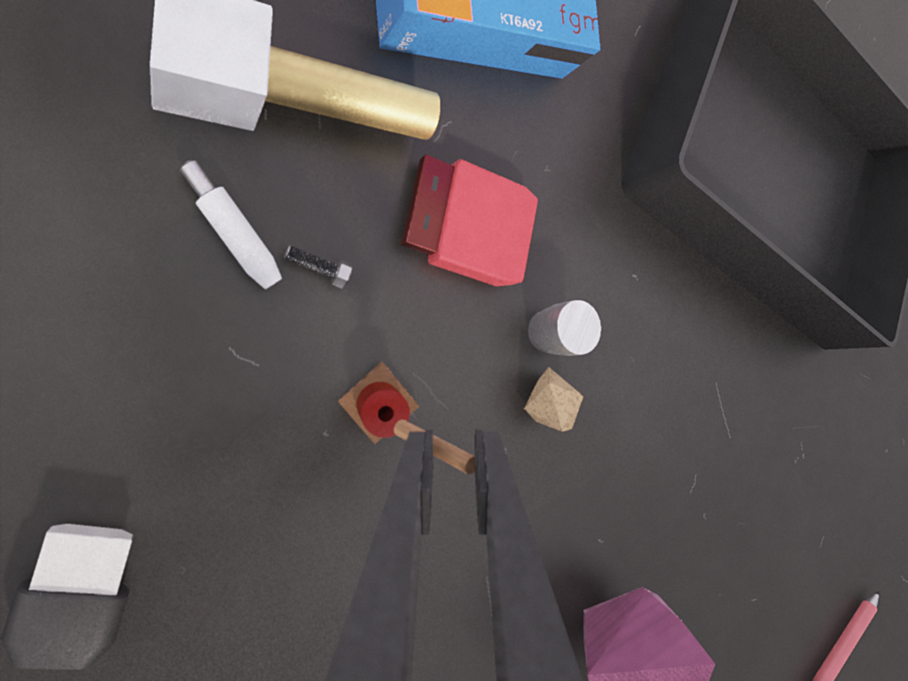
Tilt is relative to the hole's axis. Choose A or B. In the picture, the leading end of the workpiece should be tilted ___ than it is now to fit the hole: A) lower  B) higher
A
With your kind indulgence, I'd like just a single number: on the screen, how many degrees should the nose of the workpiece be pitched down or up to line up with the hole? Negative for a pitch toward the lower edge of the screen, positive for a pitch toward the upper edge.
-8.4°
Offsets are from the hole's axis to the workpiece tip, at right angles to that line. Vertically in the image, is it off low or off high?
Low
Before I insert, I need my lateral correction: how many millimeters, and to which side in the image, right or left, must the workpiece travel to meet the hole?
2.5 mm, left
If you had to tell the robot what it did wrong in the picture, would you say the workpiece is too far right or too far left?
I'd say it's too far right.
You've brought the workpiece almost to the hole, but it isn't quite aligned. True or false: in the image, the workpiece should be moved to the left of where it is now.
True
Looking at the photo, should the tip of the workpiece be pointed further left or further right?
It should be pointed further right.
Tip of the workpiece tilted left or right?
Left
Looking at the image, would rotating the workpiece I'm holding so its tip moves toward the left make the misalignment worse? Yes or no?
Yes
